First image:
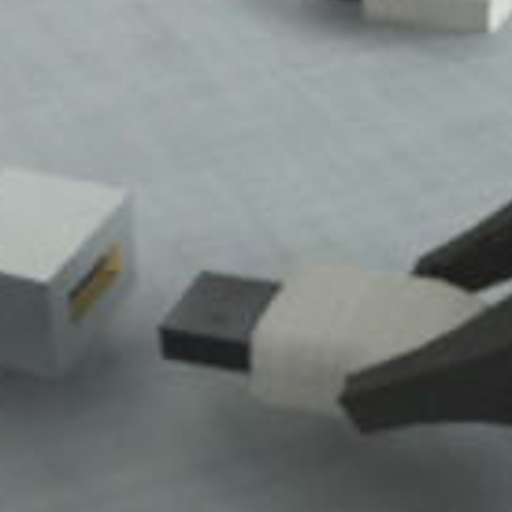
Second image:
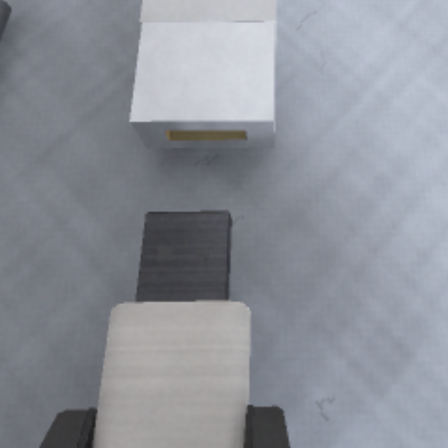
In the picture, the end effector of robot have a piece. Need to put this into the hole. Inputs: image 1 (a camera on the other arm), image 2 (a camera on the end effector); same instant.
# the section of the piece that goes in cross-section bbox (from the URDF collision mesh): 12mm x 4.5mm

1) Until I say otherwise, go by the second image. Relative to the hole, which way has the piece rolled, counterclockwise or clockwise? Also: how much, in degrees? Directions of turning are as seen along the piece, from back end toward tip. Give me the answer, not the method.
1° counterclockwise
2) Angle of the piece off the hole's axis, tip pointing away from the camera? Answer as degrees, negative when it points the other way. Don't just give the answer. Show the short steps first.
If it were straight, the piece would be seen about 79° from end-on
It's seen about 76° from end-on
Its back end leans 79 - 76 = 3° towards the camera, so its tip points away from the camera
Answer: 3
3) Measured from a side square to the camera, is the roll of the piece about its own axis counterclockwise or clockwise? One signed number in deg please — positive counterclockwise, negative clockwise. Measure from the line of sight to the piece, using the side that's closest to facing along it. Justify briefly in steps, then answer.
Across its tip, its midline runs from (148, 215) to (231, 214)
Square to the camera, that would run from (147, 214) to (231, 216)
So it's rolled about 10° counterclockwise
Answer: 10
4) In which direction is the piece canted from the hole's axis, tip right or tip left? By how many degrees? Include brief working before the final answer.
Tip at (189, 215)
20 mm back along its center line: (177, 376)
If it were straight, that would be at (178, 376)
The difference has a component of 1.2 px left
At about 7.91 px/mm, that's 1.2 / 7.91 = 0.2 mm
Its back end leans asin(0.2 / 20) = 1° that way, so its tip points right
Answer: 1° right
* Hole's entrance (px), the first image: (94, 284)
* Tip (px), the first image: (181, 313)
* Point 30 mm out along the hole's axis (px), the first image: (338, 337)
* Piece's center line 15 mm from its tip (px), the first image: (305, 334)
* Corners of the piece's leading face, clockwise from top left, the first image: (200, 268), (205, 301), (161, 360), (156, 326)
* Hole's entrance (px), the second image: (206, 135)
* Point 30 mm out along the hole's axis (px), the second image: (193, 359)
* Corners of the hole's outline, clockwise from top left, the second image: (164, 130), (245, 130), (247, 139), (169, 140)
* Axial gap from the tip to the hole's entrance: 11.9 mm
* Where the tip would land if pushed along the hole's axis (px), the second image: (195, 135)
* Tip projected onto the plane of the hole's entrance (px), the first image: (87, 292)
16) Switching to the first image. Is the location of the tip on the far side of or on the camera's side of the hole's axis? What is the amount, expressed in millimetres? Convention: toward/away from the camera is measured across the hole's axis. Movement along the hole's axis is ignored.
1.4 mm to the camera's side
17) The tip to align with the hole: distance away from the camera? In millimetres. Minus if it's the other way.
1.4
